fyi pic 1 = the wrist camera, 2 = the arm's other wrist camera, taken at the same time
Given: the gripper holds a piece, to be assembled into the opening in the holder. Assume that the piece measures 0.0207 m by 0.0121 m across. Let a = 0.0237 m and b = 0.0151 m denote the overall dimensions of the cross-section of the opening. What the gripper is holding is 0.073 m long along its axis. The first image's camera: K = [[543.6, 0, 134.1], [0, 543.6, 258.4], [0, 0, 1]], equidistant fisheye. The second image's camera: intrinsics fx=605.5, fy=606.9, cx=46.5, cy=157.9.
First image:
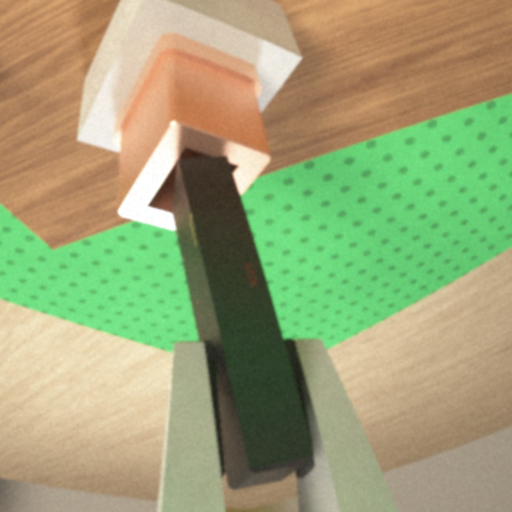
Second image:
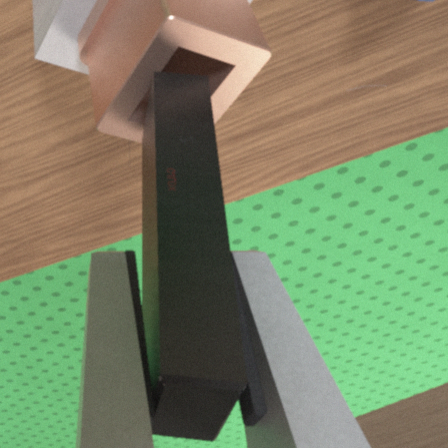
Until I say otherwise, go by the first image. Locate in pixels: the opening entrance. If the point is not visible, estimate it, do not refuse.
(191, 186)
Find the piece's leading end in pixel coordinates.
(197, 183)
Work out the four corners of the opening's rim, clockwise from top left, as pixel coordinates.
(185, 146), (239, 165), (195, 221), (145, 206)
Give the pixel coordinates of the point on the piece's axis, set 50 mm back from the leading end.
(245, 370)
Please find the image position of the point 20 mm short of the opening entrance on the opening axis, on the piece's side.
(195, 250)
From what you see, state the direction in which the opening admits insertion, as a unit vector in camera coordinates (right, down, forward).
[0.01, -0.82, 0.58]
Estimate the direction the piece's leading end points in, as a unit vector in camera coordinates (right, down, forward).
[-0.14, -0.83, 0.53]
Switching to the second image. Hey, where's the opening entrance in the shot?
(179, 93)
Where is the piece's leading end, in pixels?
(173, 106)
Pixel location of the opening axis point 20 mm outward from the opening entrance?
(197, 156)
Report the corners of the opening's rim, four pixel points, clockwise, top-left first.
(178, 46), (236, 65), (180, 135), (127, 120)
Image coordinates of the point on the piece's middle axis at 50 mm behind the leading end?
(183, 287)
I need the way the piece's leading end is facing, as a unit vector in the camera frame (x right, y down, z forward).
[0.11, -0.70, 0.70]
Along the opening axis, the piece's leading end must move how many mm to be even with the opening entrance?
1 mm
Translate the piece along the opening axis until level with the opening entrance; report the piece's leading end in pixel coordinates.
(172, 102)
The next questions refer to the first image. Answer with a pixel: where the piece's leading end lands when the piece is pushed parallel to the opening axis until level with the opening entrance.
(197, 179)
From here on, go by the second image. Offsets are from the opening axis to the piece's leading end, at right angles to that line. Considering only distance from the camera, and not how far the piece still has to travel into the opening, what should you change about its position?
Move it closer to the camera
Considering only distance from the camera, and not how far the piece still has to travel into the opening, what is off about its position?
It is too far from the camera
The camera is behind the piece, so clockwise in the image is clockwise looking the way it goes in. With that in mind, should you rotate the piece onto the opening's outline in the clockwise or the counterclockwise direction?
Rotate it in the clockwise direction.
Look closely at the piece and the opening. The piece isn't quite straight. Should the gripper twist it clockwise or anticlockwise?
clockwise
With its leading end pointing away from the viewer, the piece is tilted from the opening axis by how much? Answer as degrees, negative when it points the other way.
5
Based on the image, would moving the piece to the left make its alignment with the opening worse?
Yes
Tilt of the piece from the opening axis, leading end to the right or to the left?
Right
